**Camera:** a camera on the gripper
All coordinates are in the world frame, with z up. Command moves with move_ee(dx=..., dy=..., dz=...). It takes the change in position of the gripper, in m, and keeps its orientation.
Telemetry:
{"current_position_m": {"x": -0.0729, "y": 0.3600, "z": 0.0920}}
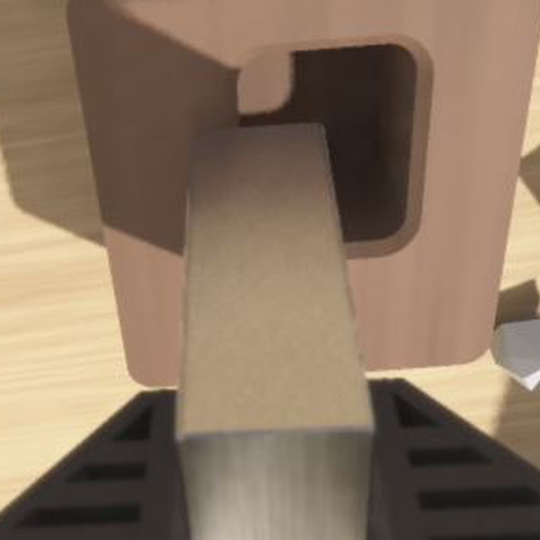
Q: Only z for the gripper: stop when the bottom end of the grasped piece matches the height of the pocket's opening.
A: move_ee(dx=0.0000, dy=0.0000, dz=-0.0026)
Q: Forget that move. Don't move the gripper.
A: move_ee(dx=0.0000, dy=0.0000, dz=0.0000)
